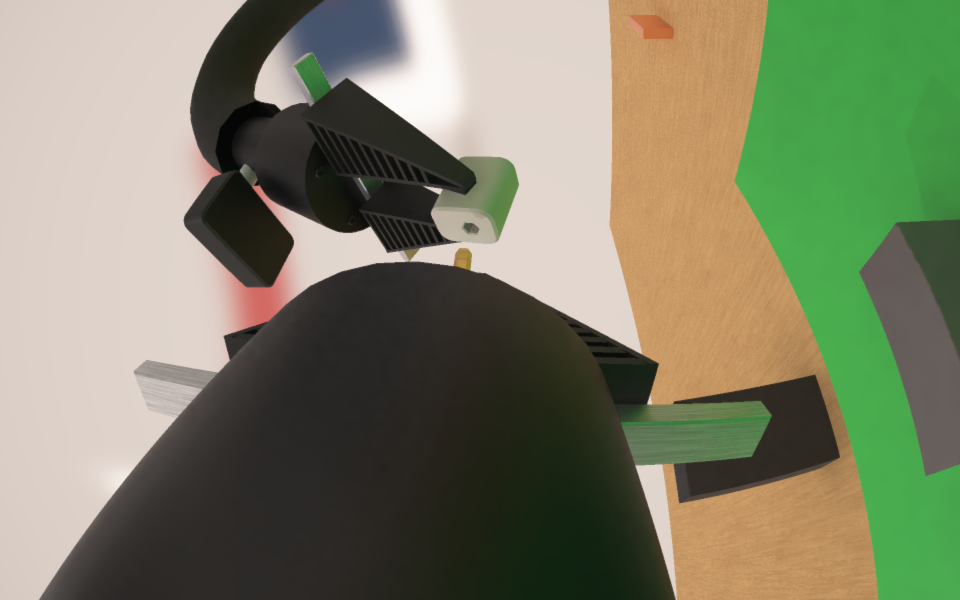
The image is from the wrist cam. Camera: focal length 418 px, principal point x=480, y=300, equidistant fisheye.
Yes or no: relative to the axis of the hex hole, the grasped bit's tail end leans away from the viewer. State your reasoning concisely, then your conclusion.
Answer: If it were straight, the grasped bit would be seen about 58° from end-on
It's seen about 40° from end-on
Its tail end leans 58 - 40 = 18° toward the viewer, so its tip points away from the viewer
Answer: No

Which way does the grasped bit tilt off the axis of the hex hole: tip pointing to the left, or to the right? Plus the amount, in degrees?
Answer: 10° left

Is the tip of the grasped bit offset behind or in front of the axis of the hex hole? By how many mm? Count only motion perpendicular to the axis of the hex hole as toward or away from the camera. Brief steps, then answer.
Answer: Tip at x=463, y=253, hex hole at x=471, y=229
Gap along the axis ≈ 12.4 mm
Pushed straight in, it lands at x=474, y=227
Its miss has a component of 3.2 px toward the viewer
Scale that way ≈ 1.54 px/mm
Offset = 3.2 / 1.54 = 2.1 mm
Answer: 2.1 mm in front
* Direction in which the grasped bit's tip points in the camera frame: [0.05, -0.72, 0.69]
